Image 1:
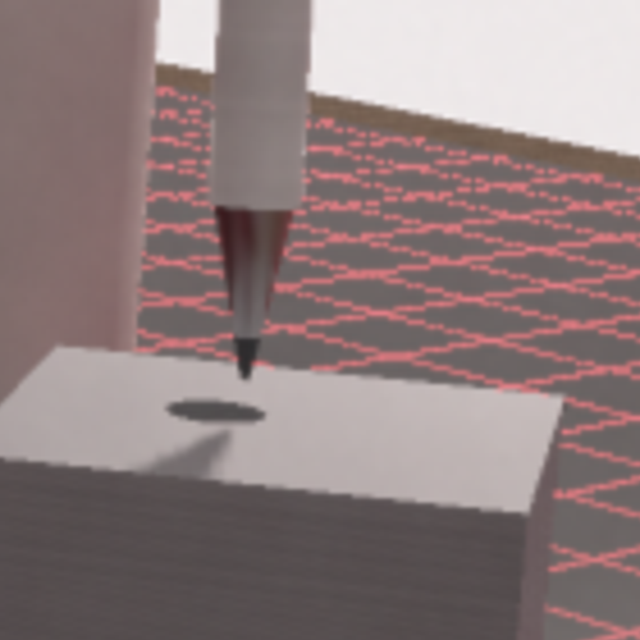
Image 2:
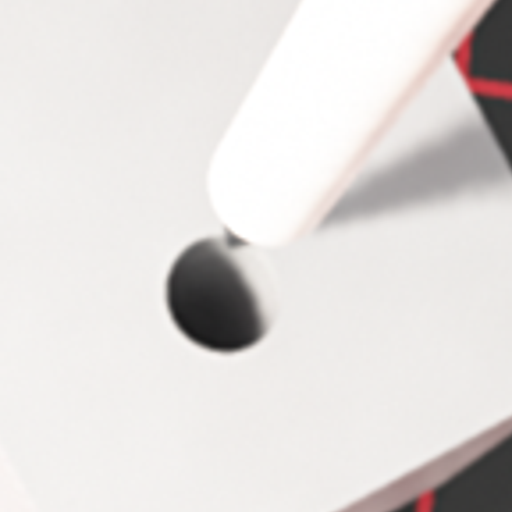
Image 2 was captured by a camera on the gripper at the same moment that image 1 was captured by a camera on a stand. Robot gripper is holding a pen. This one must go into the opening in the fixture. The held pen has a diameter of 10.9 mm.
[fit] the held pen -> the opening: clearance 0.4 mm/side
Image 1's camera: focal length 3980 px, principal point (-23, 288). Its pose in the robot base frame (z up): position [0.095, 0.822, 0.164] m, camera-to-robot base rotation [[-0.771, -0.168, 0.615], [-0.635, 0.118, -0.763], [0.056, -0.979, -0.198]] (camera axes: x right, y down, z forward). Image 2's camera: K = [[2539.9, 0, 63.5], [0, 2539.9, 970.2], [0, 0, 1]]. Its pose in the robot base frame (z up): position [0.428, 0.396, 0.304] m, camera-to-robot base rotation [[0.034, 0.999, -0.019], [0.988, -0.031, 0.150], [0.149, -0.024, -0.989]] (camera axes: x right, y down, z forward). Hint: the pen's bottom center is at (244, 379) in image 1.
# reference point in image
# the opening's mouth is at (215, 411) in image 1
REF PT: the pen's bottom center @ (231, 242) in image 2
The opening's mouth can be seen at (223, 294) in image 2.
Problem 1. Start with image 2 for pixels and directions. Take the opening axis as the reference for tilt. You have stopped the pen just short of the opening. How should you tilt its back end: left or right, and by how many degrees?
Right, 2.3°
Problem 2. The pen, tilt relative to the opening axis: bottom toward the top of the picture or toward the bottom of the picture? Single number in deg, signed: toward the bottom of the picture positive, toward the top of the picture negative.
-2.8
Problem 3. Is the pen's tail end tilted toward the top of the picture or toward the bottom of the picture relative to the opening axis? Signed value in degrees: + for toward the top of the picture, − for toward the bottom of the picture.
-2.8
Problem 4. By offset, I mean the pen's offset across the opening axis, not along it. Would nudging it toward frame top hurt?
Yes
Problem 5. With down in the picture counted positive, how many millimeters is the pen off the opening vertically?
-4 mm
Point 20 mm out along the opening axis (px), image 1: (227, 243)
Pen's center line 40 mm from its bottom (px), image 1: (263, 35)
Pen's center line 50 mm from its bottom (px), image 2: (344, 75)
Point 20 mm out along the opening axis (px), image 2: (269, 231)
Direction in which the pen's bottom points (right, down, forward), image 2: [-0.11, -0.03, 0.99]
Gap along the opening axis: 5 mm
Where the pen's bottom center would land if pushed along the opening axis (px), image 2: (222, 256)
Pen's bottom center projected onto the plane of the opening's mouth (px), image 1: (242, 418)
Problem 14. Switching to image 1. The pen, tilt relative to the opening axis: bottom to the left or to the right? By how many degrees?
Right, 0.9°
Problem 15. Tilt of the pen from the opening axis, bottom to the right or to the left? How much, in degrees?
Right, 0.9°
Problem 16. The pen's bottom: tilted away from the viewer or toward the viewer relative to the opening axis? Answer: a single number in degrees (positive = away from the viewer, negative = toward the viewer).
-3.5
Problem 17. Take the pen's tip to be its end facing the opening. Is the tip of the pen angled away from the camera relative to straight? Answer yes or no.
no
